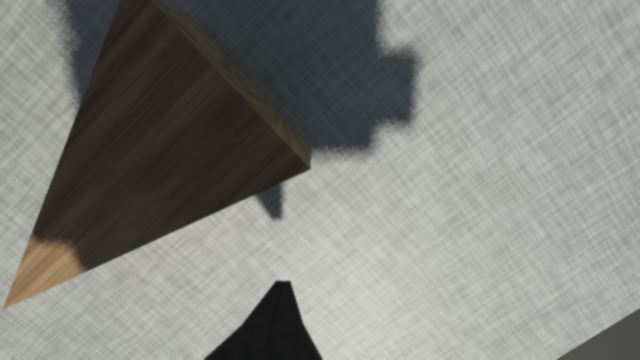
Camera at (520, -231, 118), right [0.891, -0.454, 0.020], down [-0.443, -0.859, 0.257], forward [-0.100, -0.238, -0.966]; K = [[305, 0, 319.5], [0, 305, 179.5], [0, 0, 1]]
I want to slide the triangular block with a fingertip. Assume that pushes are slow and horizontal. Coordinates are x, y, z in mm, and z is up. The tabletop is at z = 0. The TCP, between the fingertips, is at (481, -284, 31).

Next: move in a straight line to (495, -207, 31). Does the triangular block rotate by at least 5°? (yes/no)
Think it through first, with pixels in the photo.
The push goes from (284, 302) to (190, 60).
In the photo, it goes mostly up.
The center of mass is at (173, 155). Projected to the push's height, it's at (153, 162).
The push's line passes right of the center of mass.
Pushing up, right of the center of mass, turns it counterclockwise.
Answer: yes
